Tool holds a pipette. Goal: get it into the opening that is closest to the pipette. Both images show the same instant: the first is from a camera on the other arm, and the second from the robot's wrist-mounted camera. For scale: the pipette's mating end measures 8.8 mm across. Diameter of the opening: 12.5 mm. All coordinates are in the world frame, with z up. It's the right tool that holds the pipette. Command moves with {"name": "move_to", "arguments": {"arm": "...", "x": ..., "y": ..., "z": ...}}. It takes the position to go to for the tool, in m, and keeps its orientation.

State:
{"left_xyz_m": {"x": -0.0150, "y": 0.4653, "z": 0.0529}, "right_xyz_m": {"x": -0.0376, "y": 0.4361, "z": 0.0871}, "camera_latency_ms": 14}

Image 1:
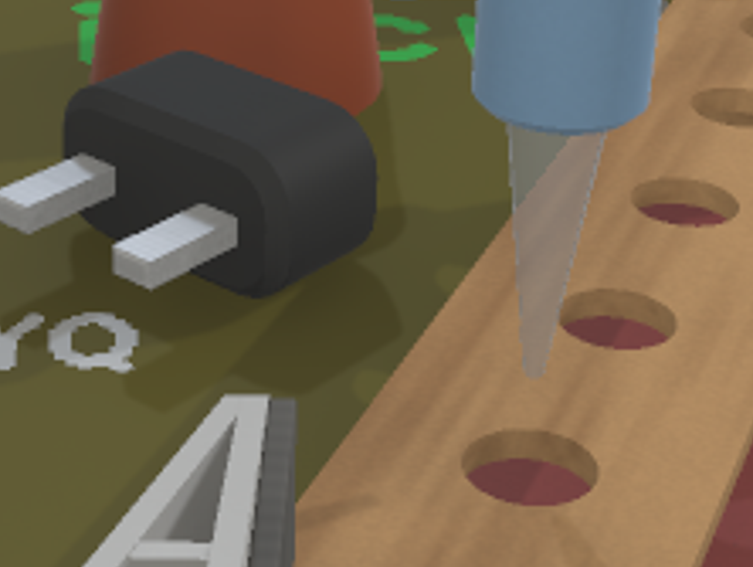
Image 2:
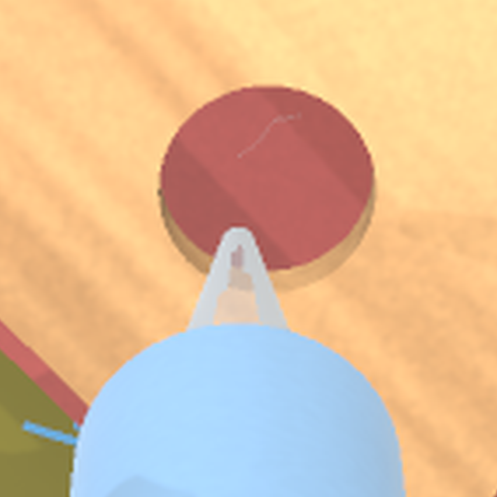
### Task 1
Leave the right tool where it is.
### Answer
{"name": "move_to", "arguments": {"arm": "right", "x": -0.0376, "y": 0.4361, "z": 0.0871}}
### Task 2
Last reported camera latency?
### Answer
14 ms
